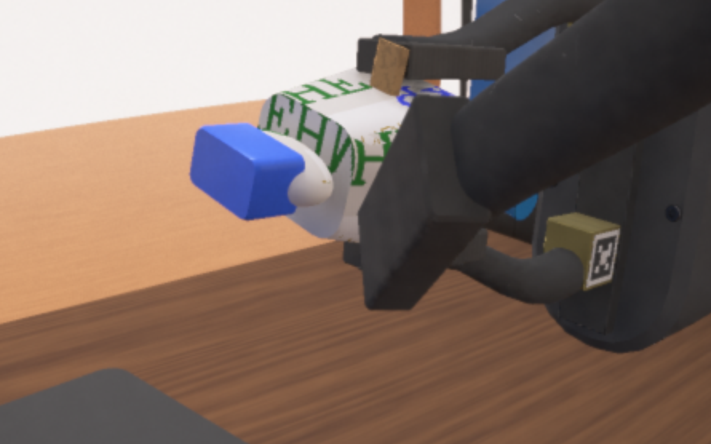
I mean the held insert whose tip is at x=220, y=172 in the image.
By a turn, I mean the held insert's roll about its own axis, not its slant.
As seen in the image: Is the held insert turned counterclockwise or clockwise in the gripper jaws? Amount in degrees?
clockwise, 12 degrees

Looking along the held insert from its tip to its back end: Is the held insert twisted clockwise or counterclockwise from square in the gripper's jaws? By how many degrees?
clockwise, 12 degrees

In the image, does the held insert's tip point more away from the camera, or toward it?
toward
